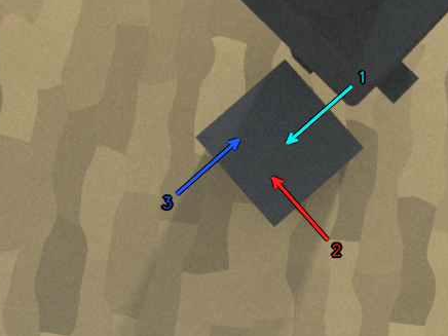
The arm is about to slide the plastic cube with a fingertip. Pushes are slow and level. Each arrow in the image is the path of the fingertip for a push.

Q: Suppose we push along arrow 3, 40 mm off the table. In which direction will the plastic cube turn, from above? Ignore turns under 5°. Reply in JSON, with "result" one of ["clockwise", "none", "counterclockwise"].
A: {"result": "clockwise"}
